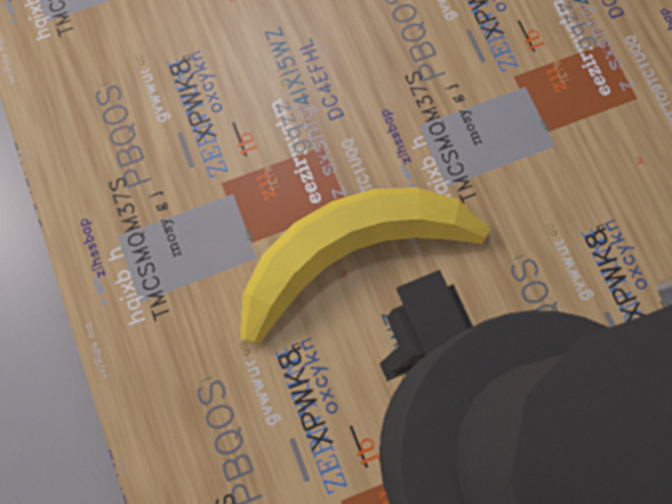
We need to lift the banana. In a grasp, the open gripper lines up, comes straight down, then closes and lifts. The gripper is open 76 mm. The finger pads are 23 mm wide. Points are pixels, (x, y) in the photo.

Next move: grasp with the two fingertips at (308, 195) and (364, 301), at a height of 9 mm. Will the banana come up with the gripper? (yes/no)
yes
